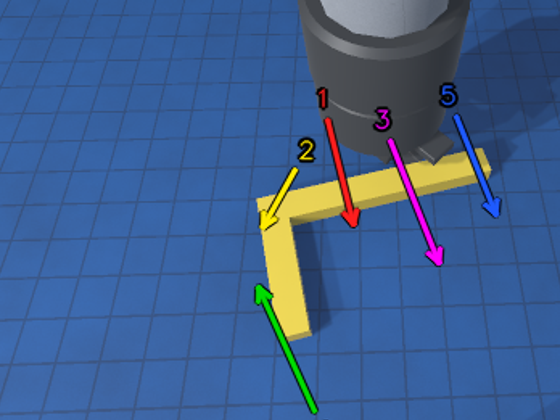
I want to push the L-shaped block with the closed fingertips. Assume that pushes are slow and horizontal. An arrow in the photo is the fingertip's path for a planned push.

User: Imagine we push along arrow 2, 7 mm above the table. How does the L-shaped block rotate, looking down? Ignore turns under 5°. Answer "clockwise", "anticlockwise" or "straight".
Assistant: anticlockwise

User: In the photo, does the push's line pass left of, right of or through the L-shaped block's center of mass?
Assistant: Left of it

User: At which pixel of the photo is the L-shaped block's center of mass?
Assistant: (349, 215)

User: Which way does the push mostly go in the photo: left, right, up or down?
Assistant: down

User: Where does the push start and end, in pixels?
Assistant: From (295, 169) to (263, 226)
